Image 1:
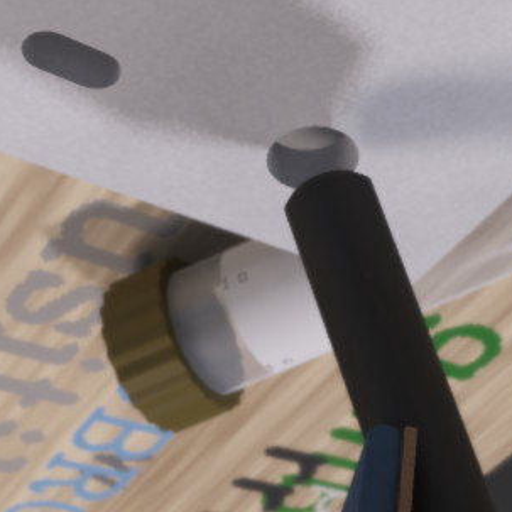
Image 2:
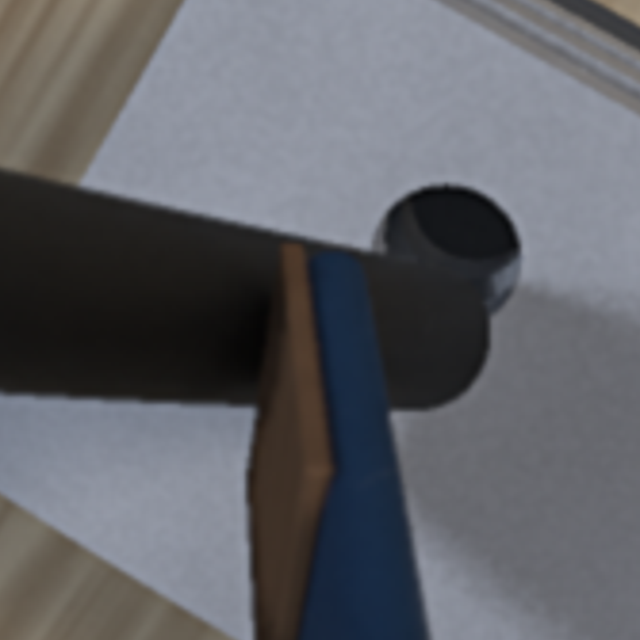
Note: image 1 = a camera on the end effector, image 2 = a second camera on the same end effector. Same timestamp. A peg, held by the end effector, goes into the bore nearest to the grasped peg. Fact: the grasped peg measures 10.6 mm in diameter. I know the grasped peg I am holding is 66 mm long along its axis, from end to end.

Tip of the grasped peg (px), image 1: [325, 187]
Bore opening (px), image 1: [313, 159]
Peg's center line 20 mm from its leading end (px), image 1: [382, 344]
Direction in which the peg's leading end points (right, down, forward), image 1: [-0.36, -0.88, 0.32]
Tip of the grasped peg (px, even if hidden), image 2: [425, 337]
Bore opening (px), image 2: [445, 257]
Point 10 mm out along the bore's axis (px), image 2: [430, 288]
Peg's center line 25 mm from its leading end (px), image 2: [276, 320]
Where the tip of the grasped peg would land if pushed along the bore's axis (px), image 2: [439, 309]
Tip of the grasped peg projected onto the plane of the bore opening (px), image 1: [318, 136]

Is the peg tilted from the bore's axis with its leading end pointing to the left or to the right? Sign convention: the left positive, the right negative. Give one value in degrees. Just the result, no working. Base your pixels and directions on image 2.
-15

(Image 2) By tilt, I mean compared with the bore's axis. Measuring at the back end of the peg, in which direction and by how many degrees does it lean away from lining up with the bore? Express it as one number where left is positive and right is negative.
+15°

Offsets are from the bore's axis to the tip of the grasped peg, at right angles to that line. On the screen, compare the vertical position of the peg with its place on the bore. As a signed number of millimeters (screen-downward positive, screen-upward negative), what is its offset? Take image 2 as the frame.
+4 mm

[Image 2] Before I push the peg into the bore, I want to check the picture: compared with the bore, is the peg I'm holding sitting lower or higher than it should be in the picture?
lower

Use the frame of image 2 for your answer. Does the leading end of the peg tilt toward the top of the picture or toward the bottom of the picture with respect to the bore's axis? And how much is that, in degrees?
Down, 16°

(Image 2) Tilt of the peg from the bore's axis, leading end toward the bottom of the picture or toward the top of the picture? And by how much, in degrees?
Down, 16°

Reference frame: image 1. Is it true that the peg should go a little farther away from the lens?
Yes

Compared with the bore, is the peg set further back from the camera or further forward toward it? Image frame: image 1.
Further forward
